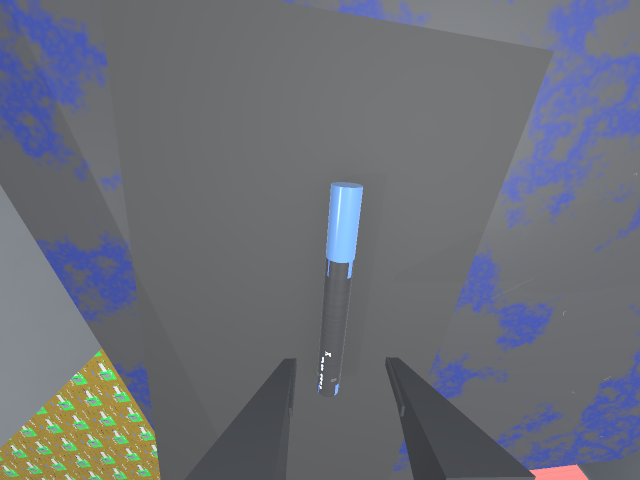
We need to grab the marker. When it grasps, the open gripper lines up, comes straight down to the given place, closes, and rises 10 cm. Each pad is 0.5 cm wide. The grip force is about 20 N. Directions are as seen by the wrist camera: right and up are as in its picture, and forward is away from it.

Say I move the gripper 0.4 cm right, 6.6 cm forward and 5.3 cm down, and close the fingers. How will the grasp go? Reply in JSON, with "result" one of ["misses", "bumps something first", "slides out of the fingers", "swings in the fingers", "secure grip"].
{"result": "misses"}
